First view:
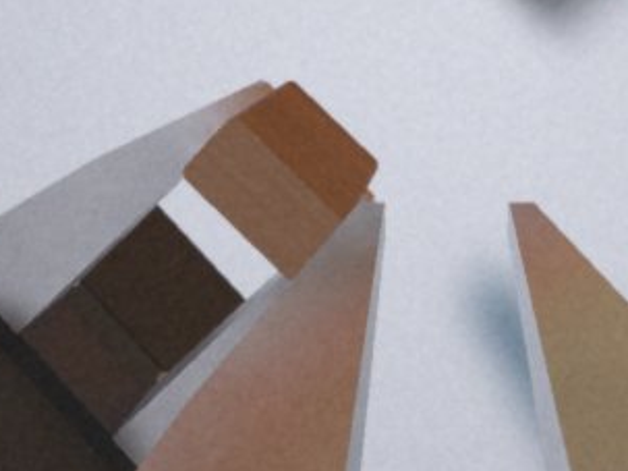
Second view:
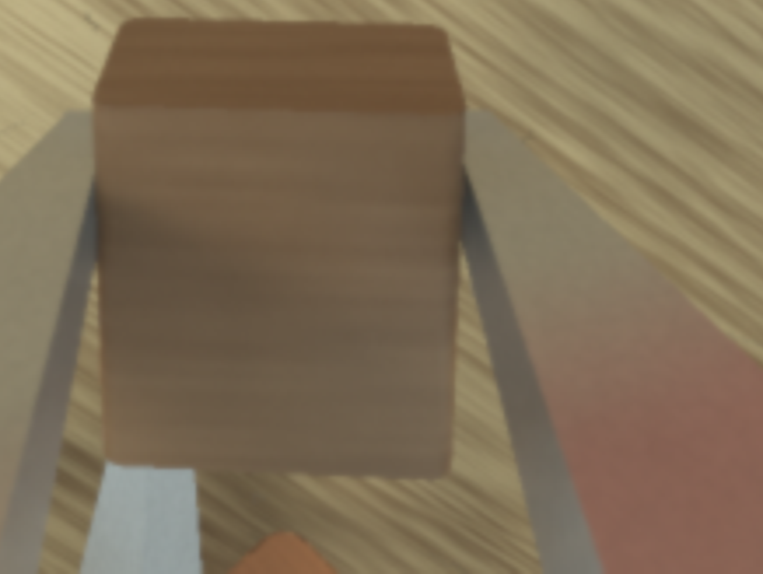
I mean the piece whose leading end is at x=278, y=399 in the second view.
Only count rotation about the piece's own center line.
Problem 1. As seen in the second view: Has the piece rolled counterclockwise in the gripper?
no

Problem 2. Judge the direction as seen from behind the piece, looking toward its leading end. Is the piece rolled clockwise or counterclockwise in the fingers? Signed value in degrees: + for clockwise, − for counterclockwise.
3

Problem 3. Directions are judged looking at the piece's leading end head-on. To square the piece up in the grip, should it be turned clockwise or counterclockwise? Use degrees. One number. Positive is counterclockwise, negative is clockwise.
-3
